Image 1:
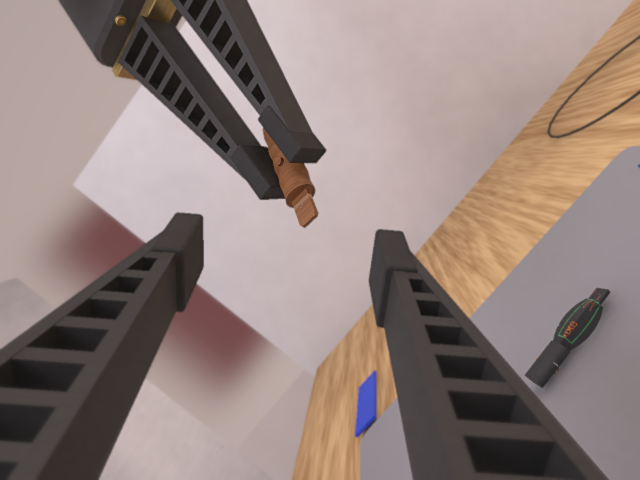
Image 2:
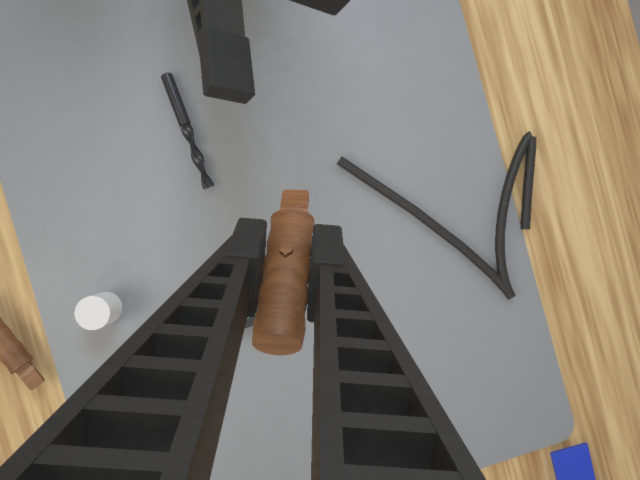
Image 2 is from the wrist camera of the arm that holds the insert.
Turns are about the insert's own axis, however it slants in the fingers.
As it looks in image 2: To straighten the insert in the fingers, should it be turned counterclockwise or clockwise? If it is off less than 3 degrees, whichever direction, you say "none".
Clockwise

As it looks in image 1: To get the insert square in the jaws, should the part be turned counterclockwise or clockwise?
Counterclockwise
